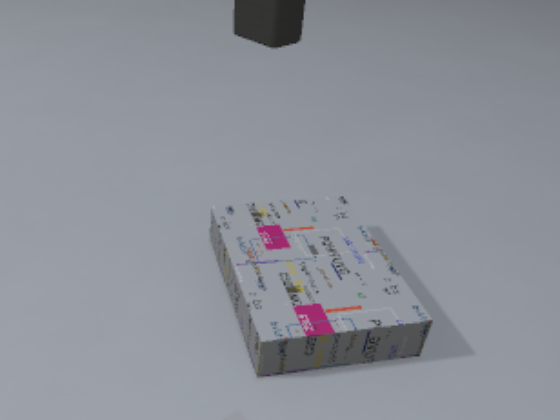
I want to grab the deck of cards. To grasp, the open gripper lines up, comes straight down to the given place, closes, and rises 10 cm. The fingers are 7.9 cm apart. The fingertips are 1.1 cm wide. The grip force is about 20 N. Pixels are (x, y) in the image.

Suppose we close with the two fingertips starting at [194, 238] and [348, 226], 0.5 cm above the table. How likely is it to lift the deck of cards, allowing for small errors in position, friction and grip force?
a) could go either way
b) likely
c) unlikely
b
